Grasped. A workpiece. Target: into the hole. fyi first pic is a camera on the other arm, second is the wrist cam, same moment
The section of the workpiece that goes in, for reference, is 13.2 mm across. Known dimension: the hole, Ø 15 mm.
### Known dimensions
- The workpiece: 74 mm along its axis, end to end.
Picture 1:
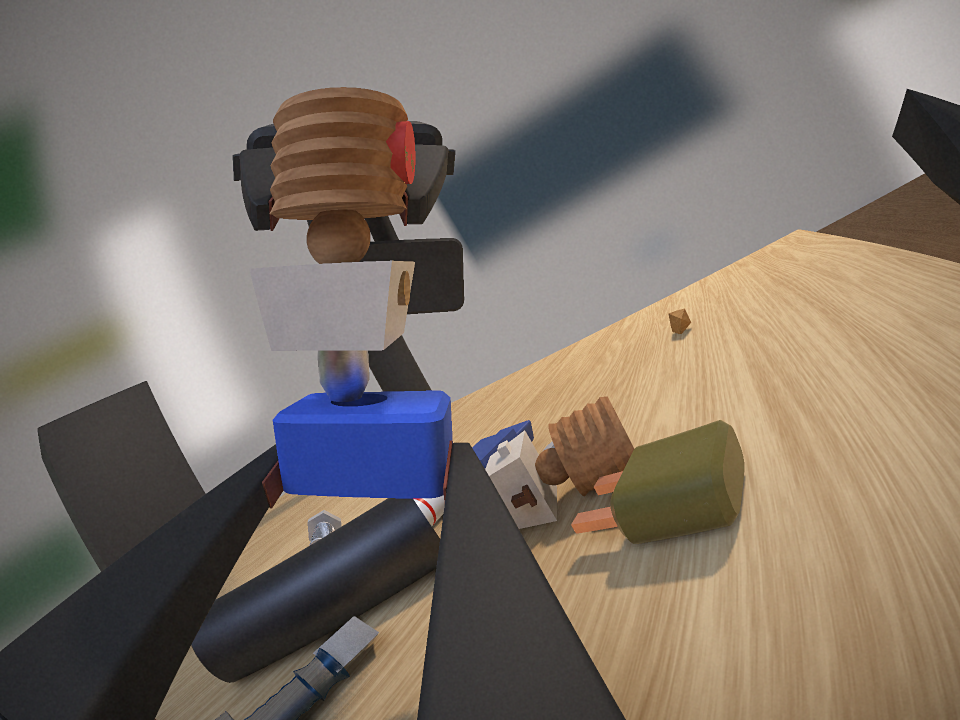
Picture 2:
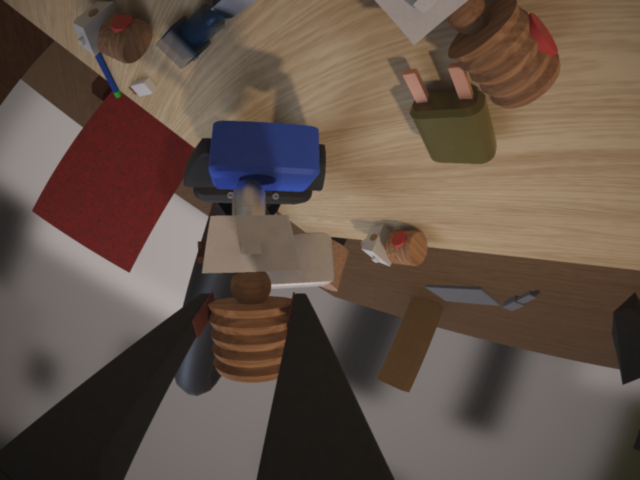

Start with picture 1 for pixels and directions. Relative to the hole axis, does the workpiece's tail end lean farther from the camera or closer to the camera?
Closer
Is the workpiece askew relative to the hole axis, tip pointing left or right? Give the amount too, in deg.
Left, 1°
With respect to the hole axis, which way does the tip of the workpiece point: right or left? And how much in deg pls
Left, 1°
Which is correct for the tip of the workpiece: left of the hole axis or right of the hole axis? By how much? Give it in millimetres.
Left, 3 mm
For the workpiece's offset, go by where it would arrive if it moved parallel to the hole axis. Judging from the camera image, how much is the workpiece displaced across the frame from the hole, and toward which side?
3 mm toward the left
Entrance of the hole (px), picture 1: (359, 399)
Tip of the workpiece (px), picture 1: (345, 397)
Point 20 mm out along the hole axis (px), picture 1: (353, 322)
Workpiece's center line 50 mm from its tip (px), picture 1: (338, 201)
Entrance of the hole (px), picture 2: (257, 180)
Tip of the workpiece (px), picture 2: (248, 182)
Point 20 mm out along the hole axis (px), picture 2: (256, 230)
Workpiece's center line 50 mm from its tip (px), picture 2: (252, 309)
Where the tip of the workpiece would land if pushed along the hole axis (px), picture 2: (249, 180)
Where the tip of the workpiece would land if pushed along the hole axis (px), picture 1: (346, 400)
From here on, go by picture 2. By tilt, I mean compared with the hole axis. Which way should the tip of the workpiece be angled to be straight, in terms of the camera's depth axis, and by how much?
Away from the camera, 4°
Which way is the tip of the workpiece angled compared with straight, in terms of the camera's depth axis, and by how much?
Toward the camera, 4°
